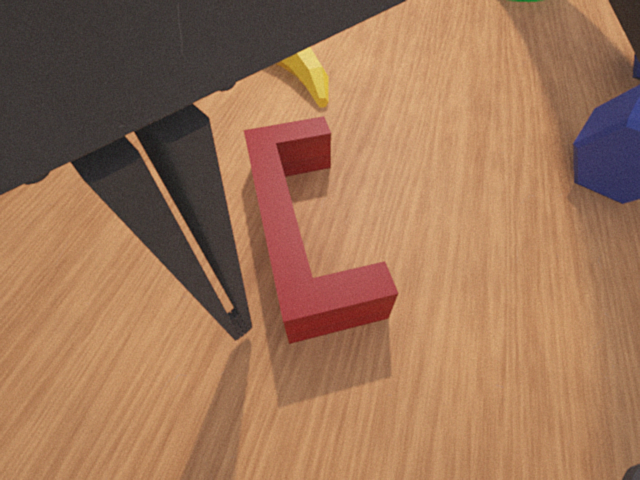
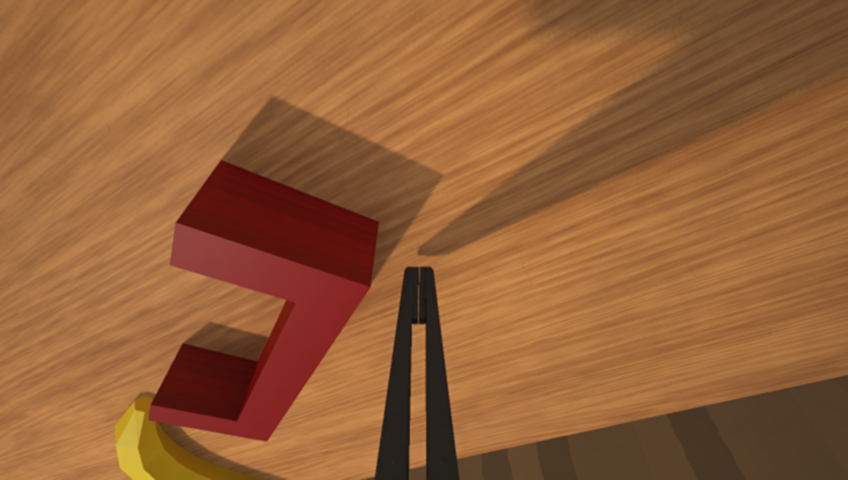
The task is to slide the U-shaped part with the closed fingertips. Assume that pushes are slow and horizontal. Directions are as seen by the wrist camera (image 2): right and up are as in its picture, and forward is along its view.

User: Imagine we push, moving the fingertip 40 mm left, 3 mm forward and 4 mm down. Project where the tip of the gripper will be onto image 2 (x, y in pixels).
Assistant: (310, 279)

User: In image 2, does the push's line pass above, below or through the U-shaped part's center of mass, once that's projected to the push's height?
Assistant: Above it

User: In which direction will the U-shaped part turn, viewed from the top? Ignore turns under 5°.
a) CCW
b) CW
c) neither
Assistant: a
